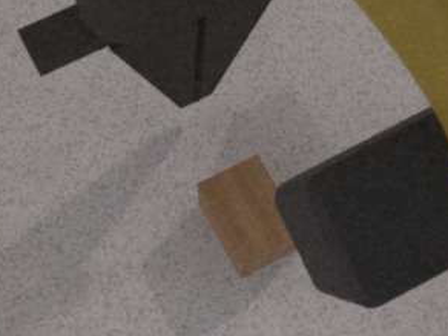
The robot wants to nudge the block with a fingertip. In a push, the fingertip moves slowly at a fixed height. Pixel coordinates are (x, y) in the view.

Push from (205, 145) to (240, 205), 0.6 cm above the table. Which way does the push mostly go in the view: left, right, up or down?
down

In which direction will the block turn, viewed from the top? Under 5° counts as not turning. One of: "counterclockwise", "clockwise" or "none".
none
